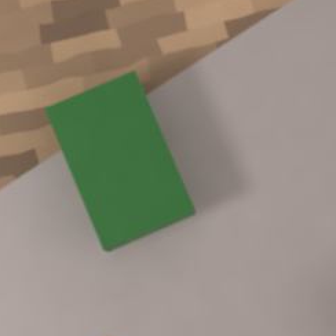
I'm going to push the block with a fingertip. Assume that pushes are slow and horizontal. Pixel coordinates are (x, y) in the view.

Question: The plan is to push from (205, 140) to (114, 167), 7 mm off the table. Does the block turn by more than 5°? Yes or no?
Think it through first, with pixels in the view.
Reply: In the view, it goes mostly left.
The center of mass is at (121, 162).
The push's line passes through the center of mass.
Pushing left, through the center of mass, slides it with almost no turn.
Answer: No
